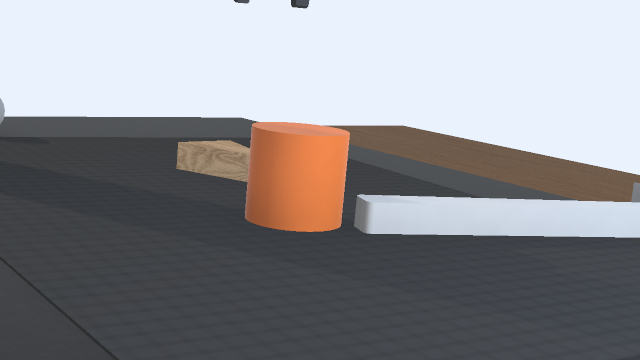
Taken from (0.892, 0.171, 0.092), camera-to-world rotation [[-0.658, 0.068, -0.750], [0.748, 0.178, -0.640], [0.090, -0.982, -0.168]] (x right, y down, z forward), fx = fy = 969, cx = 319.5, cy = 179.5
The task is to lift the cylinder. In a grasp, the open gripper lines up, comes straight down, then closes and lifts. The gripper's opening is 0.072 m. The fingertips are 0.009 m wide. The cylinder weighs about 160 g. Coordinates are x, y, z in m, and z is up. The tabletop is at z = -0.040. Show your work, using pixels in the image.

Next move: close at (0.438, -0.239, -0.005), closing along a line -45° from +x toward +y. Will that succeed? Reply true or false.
Open fingertips: (238, 162) and (350, 171)
Their height above the table: 0.035 m
Way in: clear.
The fingers overlap it by 0.025 m from their tips.
Width at the pads: 0.061 m
Once gripped, the pads press on it head-on.
Weight: about 160 g
Center of mass: (297, 174), 0.001 m horizontally from the middle of where it's gripped
The pads can hold that.
Answer: true
